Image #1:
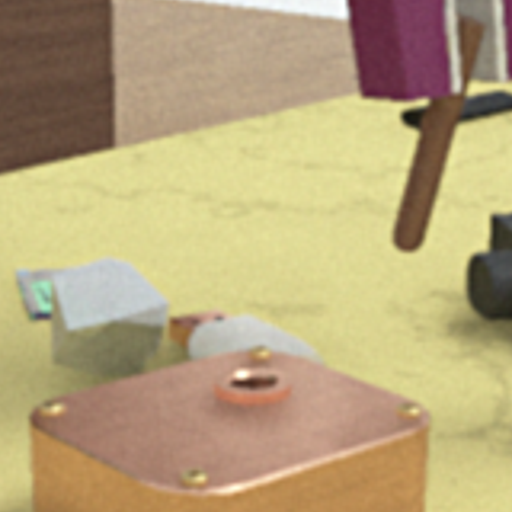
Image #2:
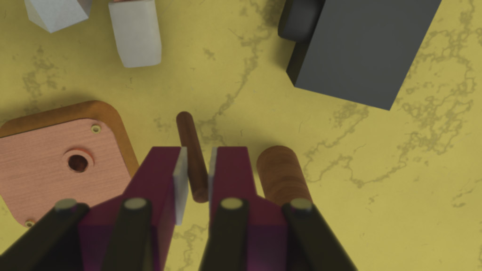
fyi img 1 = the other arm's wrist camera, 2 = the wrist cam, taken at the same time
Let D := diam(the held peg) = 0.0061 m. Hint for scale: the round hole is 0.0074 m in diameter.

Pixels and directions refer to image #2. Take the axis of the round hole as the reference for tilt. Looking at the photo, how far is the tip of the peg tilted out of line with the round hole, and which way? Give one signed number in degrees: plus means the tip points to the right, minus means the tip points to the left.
-11°
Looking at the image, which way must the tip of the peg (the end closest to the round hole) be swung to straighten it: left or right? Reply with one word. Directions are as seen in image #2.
right
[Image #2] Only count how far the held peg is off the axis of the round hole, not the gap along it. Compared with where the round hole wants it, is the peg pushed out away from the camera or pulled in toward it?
Pulled in
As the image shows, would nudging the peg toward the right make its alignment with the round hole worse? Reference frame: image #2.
Yes
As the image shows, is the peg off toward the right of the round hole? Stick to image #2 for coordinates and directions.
Yes
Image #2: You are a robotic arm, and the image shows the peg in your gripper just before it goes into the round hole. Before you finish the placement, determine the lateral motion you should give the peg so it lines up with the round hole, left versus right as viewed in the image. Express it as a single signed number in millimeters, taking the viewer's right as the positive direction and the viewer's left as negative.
-33 mm
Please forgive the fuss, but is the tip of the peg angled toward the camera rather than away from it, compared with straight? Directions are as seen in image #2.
Yes
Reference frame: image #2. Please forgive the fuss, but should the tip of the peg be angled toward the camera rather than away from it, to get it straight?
No
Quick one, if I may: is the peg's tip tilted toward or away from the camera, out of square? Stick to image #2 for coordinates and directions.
Toward
